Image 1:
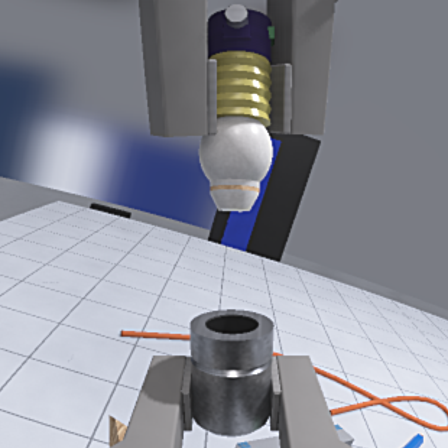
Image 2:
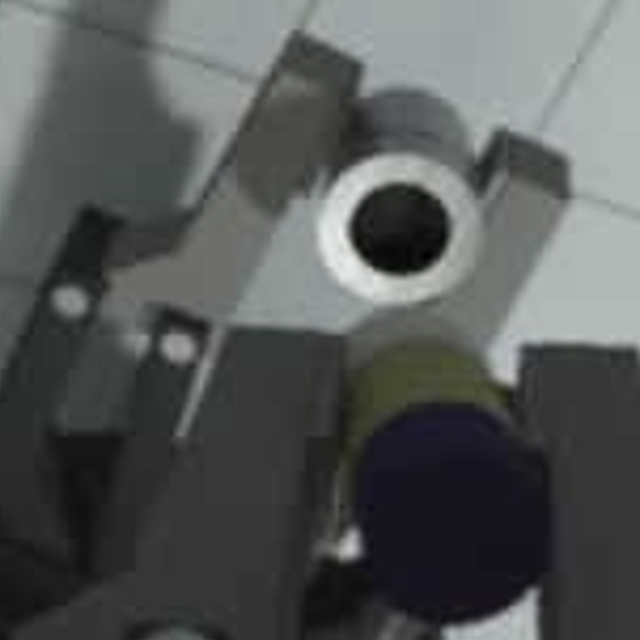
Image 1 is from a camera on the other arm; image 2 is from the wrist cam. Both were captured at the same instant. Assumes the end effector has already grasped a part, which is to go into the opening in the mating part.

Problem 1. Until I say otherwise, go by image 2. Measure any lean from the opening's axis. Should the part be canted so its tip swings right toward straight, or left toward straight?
Right

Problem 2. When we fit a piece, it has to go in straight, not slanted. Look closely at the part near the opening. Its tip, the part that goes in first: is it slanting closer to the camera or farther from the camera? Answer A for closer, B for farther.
B

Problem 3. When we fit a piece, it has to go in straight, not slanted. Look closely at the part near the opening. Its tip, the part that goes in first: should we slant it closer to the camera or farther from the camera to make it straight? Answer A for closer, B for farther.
A

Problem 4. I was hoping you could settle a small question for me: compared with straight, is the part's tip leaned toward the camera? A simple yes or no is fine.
No
